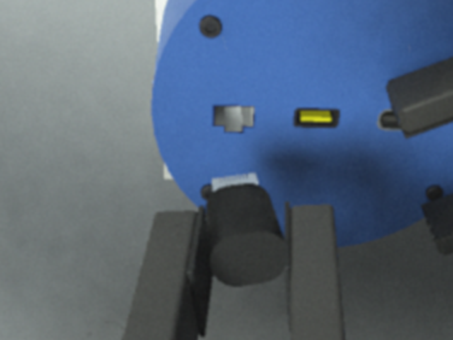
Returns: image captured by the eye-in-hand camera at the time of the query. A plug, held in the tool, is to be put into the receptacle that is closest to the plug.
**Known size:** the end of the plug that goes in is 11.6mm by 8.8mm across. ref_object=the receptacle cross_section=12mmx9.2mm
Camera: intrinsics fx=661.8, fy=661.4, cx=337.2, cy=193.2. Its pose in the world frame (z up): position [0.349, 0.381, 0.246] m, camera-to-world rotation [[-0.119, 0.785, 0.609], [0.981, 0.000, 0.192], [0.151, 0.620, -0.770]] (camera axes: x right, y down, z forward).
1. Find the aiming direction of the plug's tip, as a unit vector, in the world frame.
[0.34, -0.02, -0.94]
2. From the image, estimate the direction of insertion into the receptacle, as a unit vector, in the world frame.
[0.00, 0.00, -1.00]
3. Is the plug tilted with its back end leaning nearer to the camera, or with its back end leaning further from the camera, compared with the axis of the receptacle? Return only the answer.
nearer
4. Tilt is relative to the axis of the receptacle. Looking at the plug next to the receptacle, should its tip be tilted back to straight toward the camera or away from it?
Its tip should be tilted back toward the camera.
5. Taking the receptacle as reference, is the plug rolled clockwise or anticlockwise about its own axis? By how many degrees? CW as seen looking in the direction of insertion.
8° anticlockwise
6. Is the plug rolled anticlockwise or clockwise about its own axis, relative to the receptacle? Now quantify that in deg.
8° anticlockwise
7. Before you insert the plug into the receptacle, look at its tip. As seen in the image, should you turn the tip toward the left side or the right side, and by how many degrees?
The right side, 3 degrees
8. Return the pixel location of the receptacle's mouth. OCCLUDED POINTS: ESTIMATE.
[233, 116]
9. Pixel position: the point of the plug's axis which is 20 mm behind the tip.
[240, 212]
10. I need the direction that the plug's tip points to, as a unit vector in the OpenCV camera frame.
[-0.20, -0.31, 0.93]
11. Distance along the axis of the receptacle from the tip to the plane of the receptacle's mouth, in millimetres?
35.5 mm
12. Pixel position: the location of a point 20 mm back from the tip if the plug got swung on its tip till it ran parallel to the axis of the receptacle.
[237, 236]
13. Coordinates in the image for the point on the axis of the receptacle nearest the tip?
[237, 185]
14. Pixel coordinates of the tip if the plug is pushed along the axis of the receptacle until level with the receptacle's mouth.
[231, 117]
